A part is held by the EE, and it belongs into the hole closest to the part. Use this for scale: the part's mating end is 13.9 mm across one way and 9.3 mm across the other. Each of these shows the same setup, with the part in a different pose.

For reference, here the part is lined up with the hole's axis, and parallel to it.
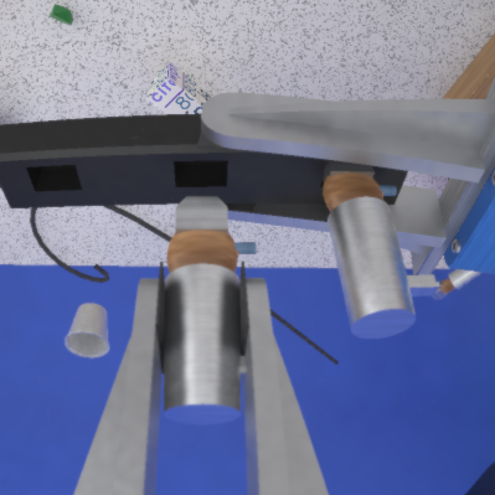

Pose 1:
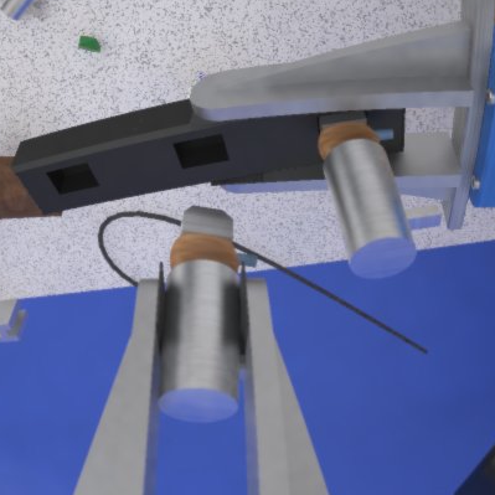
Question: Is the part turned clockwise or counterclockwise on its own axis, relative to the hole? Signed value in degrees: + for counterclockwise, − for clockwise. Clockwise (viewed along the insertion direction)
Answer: -24.3

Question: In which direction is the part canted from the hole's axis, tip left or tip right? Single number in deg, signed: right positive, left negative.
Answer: +1.4

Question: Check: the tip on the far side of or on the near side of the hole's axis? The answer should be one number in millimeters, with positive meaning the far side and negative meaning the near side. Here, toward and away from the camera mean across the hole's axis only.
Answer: +4.6

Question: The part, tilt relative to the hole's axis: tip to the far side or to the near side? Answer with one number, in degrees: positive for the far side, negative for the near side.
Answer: +6.4

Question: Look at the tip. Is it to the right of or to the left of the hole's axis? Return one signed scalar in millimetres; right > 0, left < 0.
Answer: +1.2
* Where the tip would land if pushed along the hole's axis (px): (205, 162)
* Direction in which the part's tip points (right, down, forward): [0.08, -0.72, 0.69]

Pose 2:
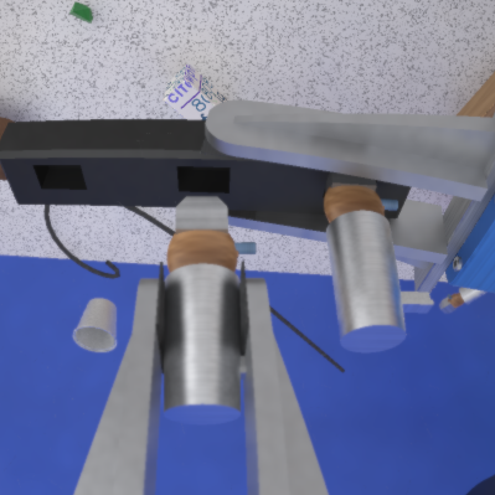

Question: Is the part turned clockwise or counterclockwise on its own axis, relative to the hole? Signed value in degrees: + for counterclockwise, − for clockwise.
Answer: 0.0

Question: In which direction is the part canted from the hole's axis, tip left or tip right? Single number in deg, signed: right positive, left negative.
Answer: -3.6

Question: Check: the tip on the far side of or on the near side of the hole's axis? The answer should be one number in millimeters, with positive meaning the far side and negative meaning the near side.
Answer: -2.4

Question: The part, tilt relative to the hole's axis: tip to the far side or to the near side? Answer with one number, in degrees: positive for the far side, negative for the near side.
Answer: +0.3

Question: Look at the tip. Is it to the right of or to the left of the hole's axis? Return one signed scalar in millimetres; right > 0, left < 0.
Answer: -0.2
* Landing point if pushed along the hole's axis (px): (203, 174)
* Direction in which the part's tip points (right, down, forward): [0.03, -0.82, 0.57]

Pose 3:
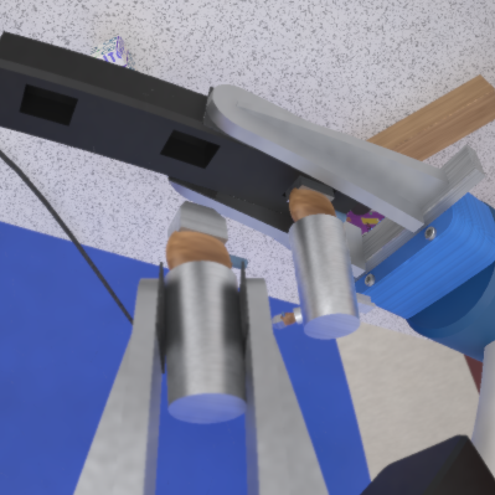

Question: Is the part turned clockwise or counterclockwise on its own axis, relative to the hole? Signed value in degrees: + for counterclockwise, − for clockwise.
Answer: +1.4

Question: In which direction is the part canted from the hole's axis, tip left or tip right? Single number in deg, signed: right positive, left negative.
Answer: -2.6

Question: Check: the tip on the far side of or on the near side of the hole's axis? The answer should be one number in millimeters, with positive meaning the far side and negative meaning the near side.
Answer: +4.9

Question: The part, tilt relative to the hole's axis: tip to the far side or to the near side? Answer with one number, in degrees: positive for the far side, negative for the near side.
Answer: +6.7

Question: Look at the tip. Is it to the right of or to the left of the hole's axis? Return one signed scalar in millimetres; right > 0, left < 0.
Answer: +1.8
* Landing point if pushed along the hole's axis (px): (195, 161)
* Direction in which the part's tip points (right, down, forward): [-0.01, -0.75, 0.66]

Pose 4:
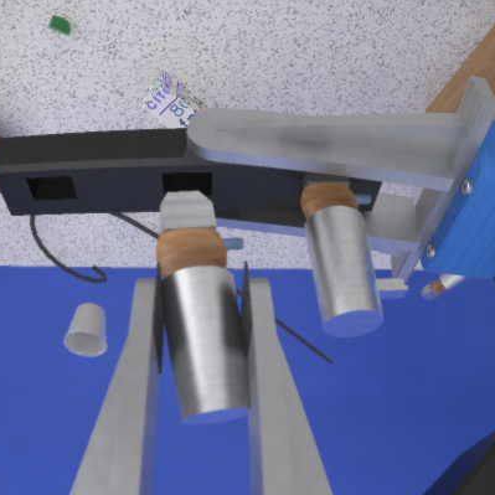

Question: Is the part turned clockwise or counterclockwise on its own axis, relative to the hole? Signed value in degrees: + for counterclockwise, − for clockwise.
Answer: -7.8

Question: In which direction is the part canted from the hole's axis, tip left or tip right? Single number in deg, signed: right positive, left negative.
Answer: -8.6

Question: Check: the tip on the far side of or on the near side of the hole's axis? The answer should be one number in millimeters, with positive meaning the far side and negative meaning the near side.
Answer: -13.0

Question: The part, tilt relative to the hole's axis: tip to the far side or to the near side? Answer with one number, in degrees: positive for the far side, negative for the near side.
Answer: -5.2

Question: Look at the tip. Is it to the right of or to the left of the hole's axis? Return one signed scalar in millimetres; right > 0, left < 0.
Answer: -1.5
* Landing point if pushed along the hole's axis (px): (182, 155)
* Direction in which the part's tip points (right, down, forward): [-0.12, -0.86, 0.49]
